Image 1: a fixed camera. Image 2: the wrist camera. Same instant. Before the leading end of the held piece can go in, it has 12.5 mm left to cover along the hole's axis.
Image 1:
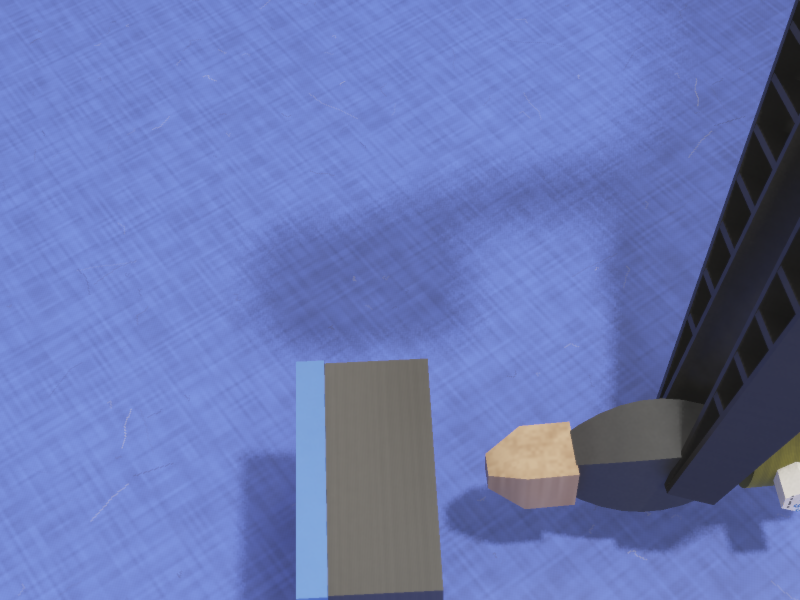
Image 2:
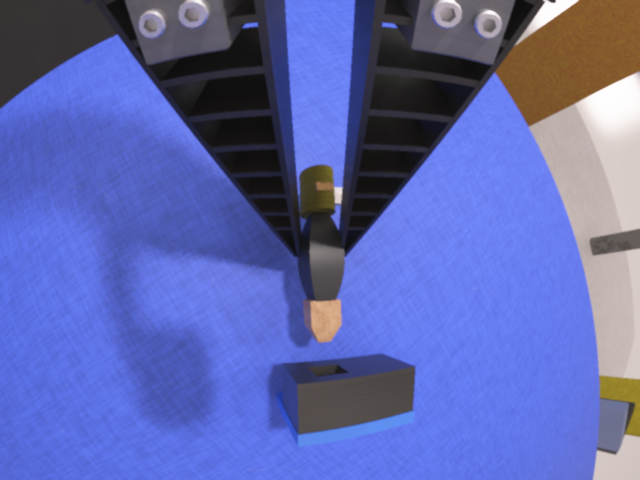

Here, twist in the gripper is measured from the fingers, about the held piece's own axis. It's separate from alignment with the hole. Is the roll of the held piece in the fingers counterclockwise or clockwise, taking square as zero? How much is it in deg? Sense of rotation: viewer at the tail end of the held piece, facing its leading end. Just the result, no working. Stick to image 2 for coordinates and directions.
counterclockwise, 17°
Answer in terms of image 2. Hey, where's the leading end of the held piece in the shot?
[323, 340]
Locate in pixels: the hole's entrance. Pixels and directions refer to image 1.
[432, 458]
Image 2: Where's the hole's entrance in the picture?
[327, 369]
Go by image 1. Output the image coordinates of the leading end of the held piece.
[486, 471]
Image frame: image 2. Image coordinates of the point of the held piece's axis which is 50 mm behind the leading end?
[318, 235]
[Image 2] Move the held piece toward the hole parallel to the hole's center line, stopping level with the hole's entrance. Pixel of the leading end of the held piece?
[323, 366]
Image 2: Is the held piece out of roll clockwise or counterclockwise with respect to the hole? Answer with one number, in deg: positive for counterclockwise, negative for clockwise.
-2
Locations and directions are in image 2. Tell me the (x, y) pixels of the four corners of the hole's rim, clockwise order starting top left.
[307, 367], [336, 364], [349, 372], [316, 376]
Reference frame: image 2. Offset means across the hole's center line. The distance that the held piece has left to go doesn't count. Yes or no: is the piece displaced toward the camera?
No
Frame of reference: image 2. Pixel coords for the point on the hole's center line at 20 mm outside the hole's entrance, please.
[327, 327]
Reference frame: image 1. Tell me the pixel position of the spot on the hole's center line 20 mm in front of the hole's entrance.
[520, 454]
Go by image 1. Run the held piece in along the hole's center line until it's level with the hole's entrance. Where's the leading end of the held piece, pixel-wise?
[432, 473]
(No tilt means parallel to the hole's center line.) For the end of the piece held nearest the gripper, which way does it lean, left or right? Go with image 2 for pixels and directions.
left
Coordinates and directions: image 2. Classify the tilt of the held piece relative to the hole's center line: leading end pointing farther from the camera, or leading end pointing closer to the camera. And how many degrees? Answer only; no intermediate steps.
farther, 1°
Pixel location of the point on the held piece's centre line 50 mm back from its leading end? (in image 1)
[700, 451]
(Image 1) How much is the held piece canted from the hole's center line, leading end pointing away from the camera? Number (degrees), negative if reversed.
-1
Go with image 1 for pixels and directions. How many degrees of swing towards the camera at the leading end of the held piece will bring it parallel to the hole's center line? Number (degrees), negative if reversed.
-1
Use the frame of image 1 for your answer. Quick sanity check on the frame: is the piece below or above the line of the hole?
Below
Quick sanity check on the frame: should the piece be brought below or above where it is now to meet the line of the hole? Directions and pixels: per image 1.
Above
